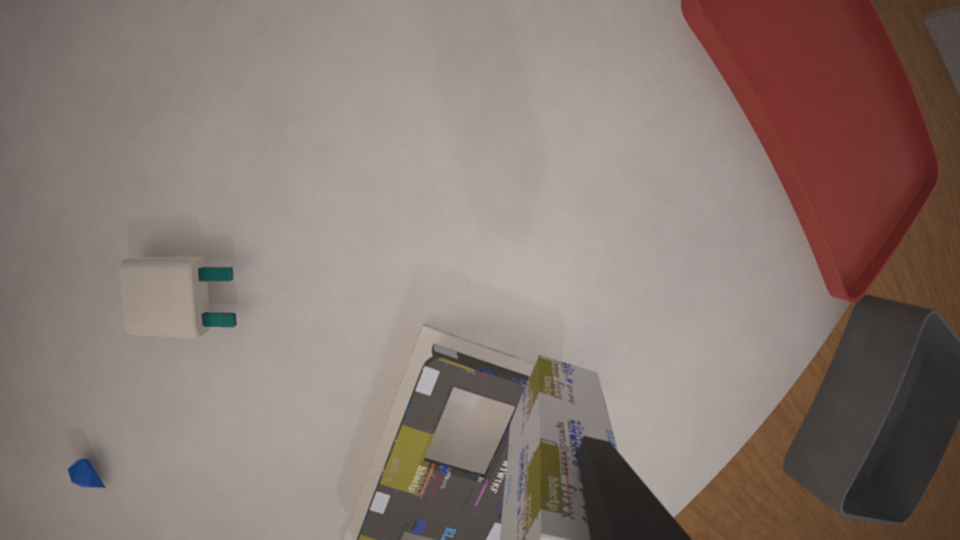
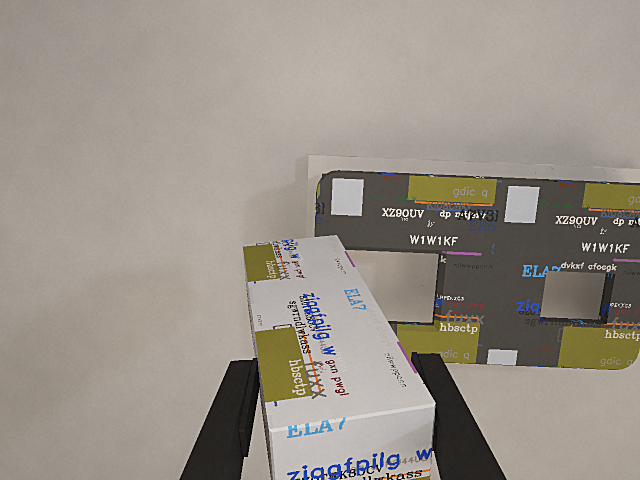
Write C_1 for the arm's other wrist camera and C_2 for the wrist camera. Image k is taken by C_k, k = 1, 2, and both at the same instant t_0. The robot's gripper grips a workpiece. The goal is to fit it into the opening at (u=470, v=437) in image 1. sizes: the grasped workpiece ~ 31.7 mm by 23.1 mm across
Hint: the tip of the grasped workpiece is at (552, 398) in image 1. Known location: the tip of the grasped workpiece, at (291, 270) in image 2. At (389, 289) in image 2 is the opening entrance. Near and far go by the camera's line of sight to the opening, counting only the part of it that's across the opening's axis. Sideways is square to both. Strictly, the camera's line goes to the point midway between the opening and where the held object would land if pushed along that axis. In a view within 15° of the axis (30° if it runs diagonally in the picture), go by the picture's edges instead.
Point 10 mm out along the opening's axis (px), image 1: (472, 447)
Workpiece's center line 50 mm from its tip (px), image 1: (558, 485)
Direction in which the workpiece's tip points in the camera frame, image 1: [0.09, -0.25, 0.96]
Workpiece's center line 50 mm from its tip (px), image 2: (319, 354)
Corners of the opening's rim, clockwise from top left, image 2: (343, 250), (441, 255), (434, 327), (339, 323)
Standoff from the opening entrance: 29.8 mm
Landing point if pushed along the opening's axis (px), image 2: (296, 249)
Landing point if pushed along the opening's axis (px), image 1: (534, 372)
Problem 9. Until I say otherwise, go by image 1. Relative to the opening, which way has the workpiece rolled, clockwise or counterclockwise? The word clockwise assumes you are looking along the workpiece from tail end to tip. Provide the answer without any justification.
Counterclockwise
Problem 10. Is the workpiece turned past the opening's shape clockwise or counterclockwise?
counterclockwise
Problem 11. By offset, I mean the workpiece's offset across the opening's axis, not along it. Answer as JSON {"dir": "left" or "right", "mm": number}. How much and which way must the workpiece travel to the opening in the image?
{"dir": "left", "mm": 37.1}
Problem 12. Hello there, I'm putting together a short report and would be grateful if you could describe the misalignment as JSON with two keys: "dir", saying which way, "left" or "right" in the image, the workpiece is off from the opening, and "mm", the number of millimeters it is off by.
{"dir": "right", "mm": 37.1}
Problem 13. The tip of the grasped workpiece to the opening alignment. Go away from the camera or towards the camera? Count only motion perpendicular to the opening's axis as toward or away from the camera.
Away
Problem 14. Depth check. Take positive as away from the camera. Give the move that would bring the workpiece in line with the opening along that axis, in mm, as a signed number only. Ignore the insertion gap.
+17.5
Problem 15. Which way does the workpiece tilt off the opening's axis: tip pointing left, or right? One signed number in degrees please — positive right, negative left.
15
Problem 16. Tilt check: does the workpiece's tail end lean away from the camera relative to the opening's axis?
Yes
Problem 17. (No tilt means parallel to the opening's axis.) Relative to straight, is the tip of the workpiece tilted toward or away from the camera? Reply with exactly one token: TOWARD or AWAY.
TOWARD
